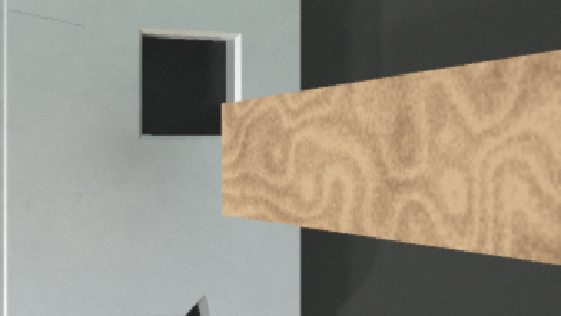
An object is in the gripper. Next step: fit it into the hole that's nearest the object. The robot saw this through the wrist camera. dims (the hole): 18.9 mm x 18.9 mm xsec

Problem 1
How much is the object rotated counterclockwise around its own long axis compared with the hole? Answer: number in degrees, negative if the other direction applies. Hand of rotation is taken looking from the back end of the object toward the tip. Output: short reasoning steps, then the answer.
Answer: Across its tip, its midline runs from [269, 108] to [270, 209]
Matched to the hole, that would run from [269, 108] to [270, 209]
So it's rolled about 0°
=> 0
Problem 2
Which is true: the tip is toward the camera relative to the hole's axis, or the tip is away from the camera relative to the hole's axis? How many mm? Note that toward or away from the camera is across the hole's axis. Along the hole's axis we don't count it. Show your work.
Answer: Tip at [269, 159], hole at [191, 85]
Gap along the axis ≈ 28.8 mm
Pushed straight in, it lands at [199, 159]
Its miss has a component of 0.9 px away from the camera
Scale that way ≈ 4.92 px/mm
Offset = 0.9 / 4.92 = 0.2 mm
=> away, 0.2 mm
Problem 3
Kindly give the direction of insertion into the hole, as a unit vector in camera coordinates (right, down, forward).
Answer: [-0.34, 0.00, 0.94]
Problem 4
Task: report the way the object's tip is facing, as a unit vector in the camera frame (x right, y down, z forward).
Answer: [-0.34, 0.00, 0.94]
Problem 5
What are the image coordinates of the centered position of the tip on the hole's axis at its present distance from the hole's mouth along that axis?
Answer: [259, 70]
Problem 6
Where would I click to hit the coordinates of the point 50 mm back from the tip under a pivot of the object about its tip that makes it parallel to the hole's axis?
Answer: [498, 159]
